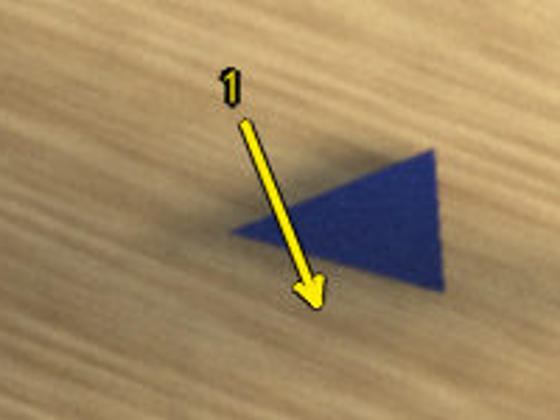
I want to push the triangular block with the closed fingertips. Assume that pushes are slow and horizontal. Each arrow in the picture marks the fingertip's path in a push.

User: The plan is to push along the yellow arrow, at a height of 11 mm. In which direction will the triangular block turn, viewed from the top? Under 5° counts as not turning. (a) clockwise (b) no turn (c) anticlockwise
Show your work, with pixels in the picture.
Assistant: The push goes from [245, 123] to [316, 303].
In the picture, it goes mostly down.
The center of mass is at [369, 225].
The push's line passes left of the center of mass.
Pushing down, left of the center of mass, turns it counterclockwise.
Answer: c
